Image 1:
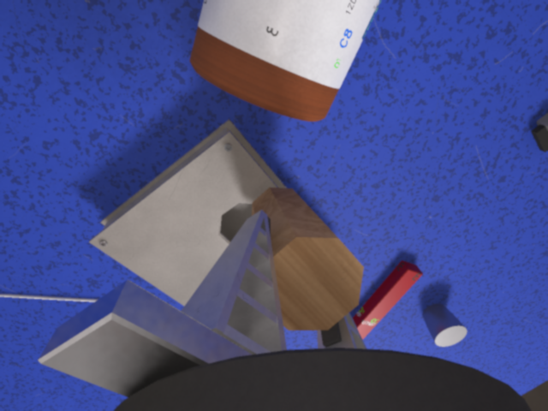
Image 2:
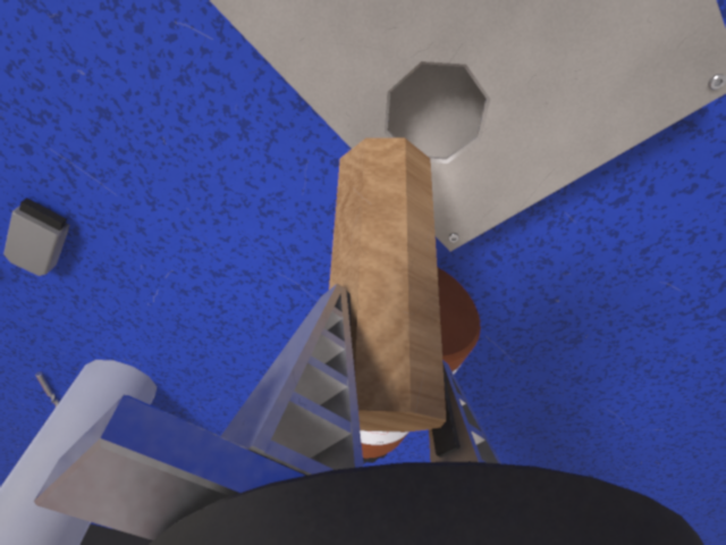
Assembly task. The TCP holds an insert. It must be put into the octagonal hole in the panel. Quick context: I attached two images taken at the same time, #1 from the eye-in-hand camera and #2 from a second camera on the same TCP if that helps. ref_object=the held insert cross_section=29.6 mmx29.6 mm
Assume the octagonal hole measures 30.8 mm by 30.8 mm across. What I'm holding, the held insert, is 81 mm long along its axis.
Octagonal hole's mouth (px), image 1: (247, 226)
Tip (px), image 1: (278, 214)
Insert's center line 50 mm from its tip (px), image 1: (294, 247)
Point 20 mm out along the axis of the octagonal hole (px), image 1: (249, 248)
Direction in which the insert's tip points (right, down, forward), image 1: [-0.11, -0.23, 0.97]
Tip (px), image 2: (384, 171)
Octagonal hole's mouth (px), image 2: (435, 116)
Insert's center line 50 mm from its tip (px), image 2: (383, 305)
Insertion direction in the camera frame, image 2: [0.09, -0.67, 0.73]
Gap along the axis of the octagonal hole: 10 mm
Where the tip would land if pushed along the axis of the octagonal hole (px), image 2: (386, 158)
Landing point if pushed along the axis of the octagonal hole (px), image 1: (276, 205)

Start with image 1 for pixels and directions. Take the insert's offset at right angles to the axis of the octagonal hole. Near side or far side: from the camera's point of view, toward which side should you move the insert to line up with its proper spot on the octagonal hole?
Far side

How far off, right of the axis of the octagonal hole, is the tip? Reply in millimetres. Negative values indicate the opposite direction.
+19

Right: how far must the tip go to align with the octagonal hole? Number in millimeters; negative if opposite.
-19

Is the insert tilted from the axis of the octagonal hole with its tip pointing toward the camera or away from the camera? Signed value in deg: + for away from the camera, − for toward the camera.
+19

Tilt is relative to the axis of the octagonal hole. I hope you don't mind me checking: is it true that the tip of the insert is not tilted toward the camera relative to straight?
Yes
